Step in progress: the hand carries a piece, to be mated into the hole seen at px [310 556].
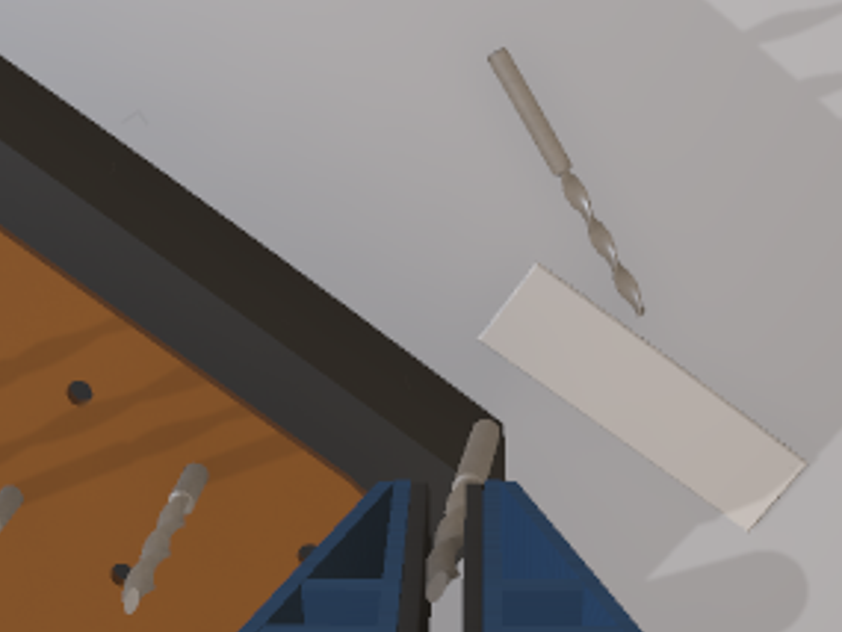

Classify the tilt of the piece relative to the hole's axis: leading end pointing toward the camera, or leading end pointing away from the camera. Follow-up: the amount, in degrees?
2 degrees away
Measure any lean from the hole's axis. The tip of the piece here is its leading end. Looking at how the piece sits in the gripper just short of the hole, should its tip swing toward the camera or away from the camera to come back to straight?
Its tip should swing 2° toward the camera.
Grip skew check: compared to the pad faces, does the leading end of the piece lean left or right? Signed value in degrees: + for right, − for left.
5
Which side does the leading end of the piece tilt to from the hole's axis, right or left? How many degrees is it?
6 degrees right
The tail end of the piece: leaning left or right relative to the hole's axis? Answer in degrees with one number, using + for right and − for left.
-6
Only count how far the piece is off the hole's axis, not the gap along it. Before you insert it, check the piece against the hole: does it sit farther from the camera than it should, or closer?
Closer
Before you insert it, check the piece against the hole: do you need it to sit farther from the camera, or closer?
Farther
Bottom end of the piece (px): [486, 431]
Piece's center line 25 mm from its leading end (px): [466, 495]
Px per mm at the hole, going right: 6.8
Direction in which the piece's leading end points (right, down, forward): [0.09, -0.38, 0.92]
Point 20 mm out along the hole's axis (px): [292, 622]
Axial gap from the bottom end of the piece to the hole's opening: 8 mm
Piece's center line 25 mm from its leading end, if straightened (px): [486, 507]
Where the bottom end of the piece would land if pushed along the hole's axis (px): [486, 411]
